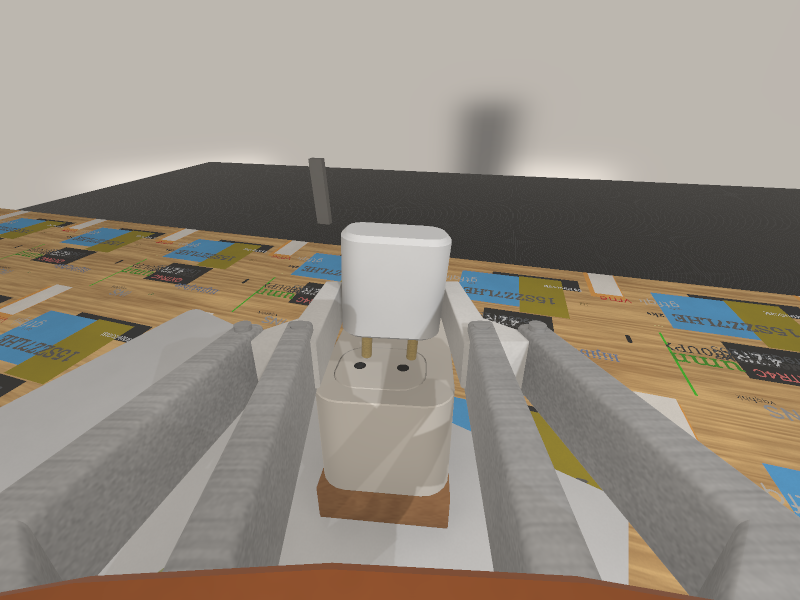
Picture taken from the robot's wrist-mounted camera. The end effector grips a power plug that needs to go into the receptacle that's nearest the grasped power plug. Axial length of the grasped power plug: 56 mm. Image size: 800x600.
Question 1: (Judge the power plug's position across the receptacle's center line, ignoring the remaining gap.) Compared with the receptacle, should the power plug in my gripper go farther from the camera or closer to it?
It should go farther from the camera.
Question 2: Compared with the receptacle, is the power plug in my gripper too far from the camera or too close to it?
It's too close to the camera.
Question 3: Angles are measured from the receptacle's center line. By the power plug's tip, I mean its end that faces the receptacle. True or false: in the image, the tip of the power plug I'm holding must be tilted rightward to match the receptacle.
True
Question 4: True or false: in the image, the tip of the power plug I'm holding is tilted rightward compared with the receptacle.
False
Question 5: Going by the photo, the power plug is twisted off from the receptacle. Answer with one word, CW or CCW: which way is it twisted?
CCW
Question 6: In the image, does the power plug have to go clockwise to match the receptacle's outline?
Yes.
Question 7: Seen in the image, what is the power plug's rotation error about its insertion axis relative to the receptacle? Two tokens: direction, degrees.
anticlockwise 5
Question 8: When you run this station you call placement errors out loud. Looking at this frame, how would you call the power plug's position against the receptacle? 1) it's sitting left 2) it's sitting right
2
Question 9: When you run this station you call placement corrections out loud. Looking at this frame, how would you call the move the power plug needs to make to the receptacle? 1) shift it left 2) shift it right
1
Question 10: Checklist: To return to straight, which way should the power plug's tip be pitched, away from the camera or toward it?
The tip should be pitched 6° toward the camera.
